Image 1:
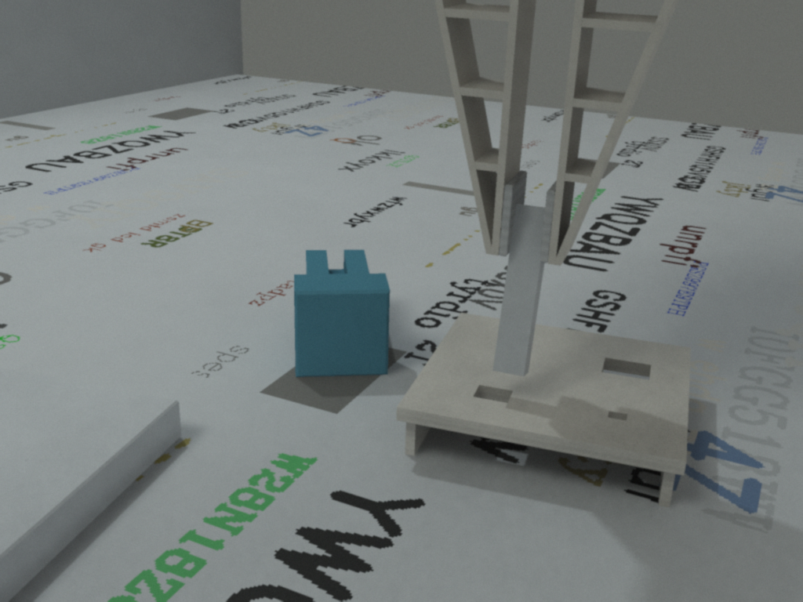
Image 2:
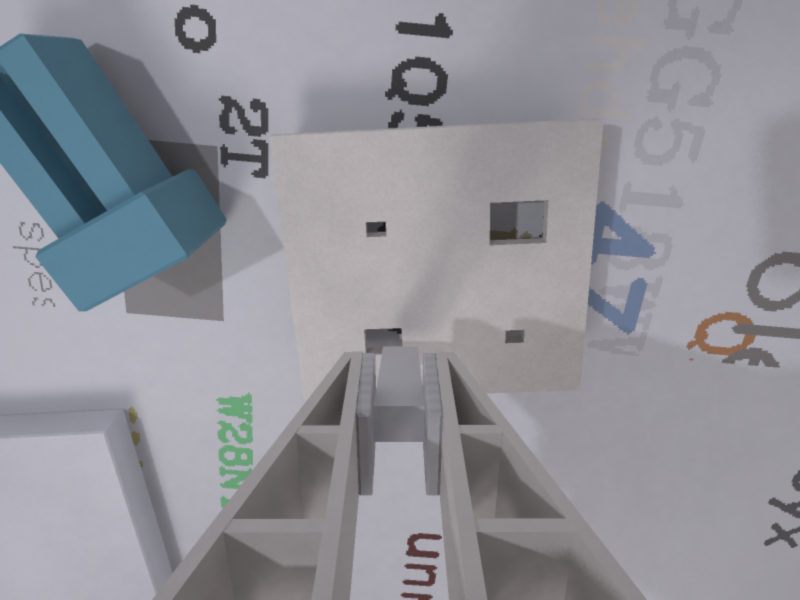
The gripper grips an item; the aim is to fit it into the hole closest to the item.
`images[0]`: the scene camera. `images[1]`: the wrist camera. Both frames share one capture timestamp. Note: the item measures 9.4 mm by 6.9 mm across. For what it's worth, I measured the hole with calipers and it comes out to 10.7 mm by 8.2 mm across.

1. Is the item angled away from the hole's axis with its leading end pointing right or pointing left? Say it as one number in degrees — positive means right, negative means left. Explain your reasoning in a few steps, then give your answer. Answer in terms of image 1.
Leading end at (510, 371)
30 mm back along its center line: (525, 272)
If it were straight, that would be at (518, 277)
The difference has a component of 6.1 px right
At about 3.49 px/mm, that's 6.1 / 3.49 = 1.7 mm
Its rear end leans asin(1.7 / 30) = 3° that way, so its leading end points left
Answer: -3
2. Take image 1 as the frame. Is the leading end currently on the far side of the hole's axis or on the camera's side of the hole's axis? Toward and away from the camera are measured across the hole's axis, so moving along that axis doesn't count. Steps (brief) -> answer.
Image 1: leading end at (510, 371), hole at (493, 393)
Image 2: leading end at (400, 359), hole at (383, 341)
Let g be the gap along the axis, d the offset away from image 1's camera, and s the offset to the right in image 1
s ≈ 4.6 mm
In image 1 it looks 7.0 mm out along the axis: 0.88 g + 0.47 d = 7.0
In image 2 it looks 4.3 mm out along the axis: 0.45 g - 0.85 d - 0.27 s = 4.3
Solving: g = 8.9 mm, d = -1.8 mm
Answer: camera's side
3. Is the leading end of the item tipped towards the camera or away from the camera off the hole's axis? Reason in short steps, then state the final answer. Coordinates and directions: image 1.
If it were straight, the item would be seen about 64° from end-on
It's seen about 78° from end-on
Its rear end leans 78 - 64 = 14° away from the camera, so its leading end points towards the camera
Answer: towards
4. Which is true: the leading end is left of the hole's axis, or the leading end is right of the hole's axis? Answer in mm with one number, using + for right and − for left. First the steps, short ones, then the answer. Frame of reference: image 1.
Leading end at (510, 371), hole at (493, 393)
Gap along the axis ≈ 8.9 mm
Pushed straight in, it lands at (508, 397)
Its miss has a component of 15.3 px right
Scale that way ≈ 3.32 px/mm
Offset = 15.3 / 3.32 = 4.6 mm
Answer: 4.6
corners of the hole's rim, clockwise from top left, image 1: (479, 384), (513, 390), (507, 402), (473, 396)
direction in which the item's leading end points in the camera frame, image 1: [-0.12, 0.98, 0.15]
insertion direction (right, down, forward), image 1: [-0.03, 0.92, 0.38]
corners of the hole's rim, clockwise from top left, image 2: (363, 329), (401, 327), (402, 353), (365, 354)
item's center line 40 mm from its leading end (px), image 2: (399, 407)
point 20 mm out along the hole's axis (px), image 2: (380, 377)
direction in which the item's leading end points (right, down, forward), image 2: [0.01, -0.14, 0.99]
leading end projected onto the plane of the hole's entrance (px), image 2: (400, 344)
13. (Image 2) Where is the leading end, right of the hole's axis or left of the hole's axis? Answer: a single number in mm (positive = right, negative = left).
4.9
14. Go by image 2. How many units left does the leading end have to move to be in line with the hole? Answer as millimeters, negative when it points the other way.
4.9
